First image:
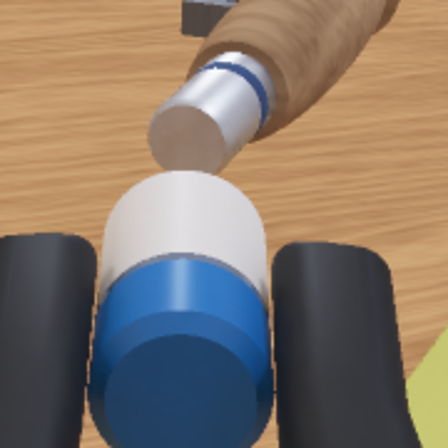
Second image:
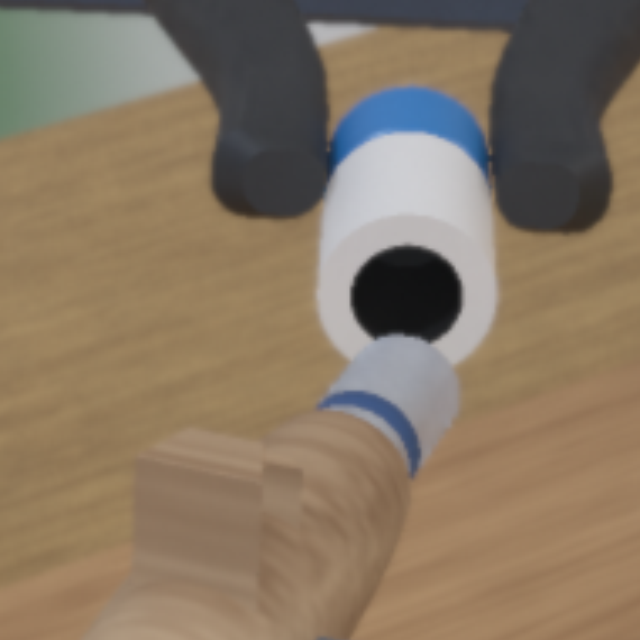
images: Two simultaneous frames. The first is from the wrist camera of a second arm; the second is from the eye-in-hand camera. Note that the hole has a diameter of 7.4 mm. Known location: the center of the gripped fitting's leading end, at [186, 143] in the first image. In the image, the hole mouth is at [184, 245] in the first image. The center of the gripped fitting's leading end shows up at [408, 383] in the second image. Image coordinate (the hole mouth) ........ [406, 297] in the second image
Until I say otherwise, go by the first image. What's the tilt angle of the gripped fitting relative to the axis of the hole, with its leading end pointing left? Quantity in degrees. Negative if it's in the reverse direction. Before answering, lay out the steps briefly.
Leading end at [186, 143]
30 mm back along its center line: [291, 37]
If it were straight, that would be at [189, 23]
The difference has a component of 102.0 px right
At about 11.11 px/mm, that's 102.0 / 11.11 = 9.2 mm
Its rear end leans asin(9.2 / 30) = 18° that way, so its leading end points left
So: 18

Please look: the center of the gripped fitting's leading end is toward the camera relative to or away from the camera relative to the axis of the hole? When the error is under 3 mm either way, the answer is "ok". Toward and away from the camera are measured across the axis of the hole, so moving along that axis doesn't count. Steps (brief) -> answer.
The first image: leading end at [186, 143], hole at [184, 245]
The second image: leading end at [408, 383], hole at [406, 297]
Let g be the gap along the axis, d the offset away from the first image's camera, and s the offset to the right in the first image
s ≈ 0.0 mm
In the first image it looks 8.0 mm out along the axis: 0.4 g - 0.91 d = 8.0
In the second image it looks 5.2 mm out along the axis: 0.41 g + 0.91 d - 0.07 s = 5.2
Solving: g = 16.3 mm, d = -1.6 mm
So: ok

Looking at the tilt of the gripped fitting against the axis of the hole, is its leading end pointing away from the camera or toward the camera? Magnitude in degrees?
Toward, 1°
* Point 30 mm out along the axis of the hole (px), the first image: [187, 101]
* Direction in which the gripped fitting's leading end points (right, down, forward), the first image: [-0.30, 0.34, -0.89]
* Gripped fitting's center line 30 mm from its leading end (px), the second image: [229, 624]
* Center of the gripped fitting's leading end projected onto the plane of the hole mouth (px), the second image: [408, 273]
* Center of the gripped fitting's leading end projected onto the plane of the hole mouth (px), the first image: [184, 224]
